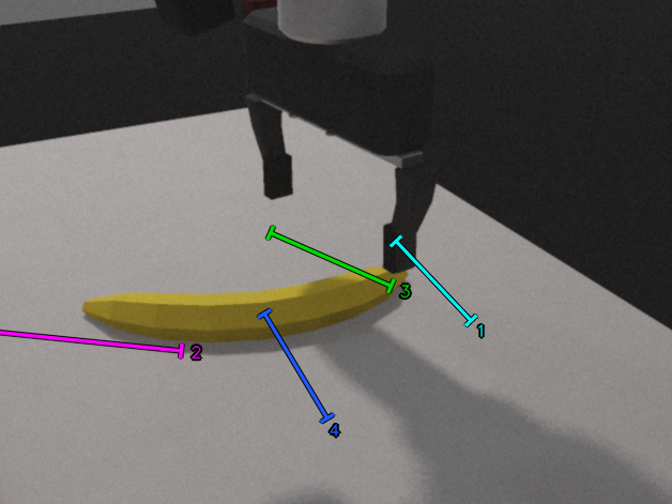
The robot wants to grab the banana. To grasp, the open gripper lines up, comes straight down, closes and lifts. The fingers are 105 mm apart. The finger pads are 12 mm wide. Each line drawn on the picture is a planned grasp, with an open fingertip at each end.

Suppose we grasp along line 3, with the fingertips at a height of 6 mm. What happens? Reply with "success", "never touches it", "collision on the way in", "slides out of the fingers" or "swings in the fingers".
collision on the way in
